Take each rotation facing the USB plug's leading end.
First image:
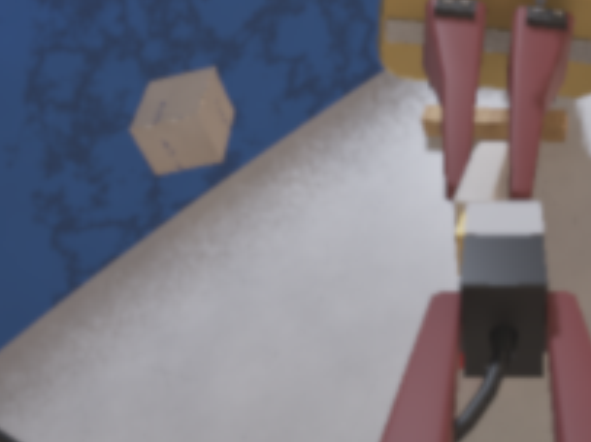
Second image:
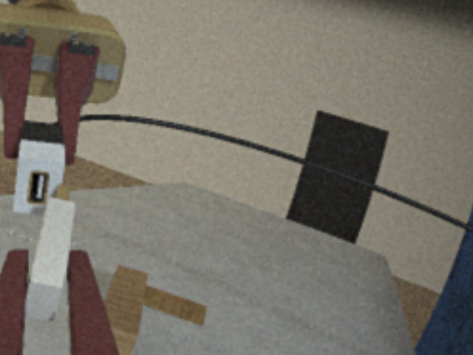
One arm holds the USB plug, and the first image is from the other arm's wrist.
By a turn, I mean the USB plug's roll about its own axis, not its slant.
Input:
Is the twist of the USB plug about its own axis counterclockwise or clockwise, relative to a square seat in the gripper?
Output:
counterclockwise
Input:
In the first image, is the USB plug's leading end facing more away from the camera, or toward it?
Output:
toward
